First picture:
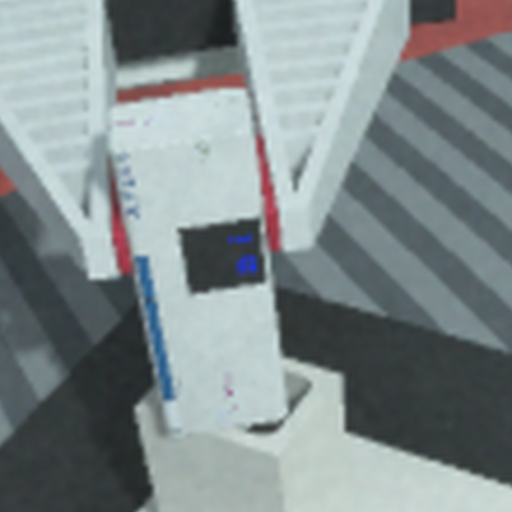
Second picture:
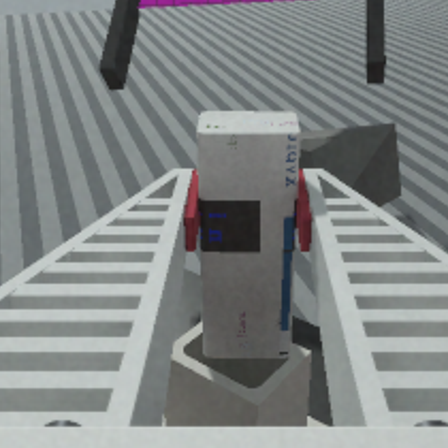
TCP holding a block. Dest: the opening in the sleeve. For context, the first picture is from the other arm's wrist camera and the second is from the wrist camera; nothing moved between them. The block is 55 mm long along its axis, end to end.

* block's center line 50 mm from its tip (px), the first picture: (183, 148)
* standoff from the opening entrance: 1.2 mm
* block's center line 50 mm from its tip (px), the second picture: (248, 145)
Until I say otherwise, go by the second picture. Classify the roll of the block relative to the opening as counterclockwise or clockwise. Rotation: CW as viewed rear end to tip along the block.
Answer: counterclockwise
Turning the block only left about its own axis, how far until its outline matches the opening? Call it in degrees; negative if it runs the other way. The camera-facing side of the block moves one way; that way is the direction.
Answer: 37
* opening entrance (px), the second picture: (236, 352)
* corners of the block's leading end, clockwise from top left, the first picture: (162, 383), (279, 365), (289, 419), (166, 438)
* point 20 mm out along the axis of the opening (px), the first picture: (223, 299)
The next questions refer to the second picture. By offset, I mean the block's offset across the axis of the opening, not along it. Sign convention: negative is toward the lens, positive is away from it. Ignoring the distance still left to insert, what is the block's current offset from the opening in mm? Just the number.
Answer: 3.3
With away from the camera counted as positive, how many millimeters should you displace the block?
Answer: -3.3 mm
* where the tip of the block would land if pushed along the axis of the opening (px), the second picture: (246, 343)
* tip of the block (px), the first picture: (224, 401)
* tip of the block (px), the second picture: (246, 339)
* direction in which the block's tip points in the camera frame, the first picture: [0.07, 0.66, 0.75]
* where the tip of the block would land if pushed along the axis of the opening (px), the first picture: (225, 406)
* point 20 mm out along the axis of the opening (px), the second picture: (236, 280)
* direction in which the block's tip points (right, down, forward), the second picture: [-0.01, 0.91, 0.42]
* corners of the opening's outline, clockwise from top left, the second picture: (177, 350), (220, 318), (294, 353), (254, 392)
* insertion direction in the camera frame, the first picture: [0.07, 0.66, 0.75]
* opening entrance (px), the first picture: (237, 391)
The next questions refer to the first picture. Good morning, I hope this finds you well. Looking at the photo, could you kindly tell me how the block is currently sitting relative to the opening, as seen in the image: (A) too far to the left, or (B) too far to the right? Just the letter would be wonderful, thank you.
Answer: A
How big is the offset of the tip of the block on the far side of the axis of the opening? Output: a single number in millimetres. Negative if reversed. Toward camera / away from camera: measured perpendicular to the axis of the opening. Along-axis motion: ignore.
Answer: -3.3
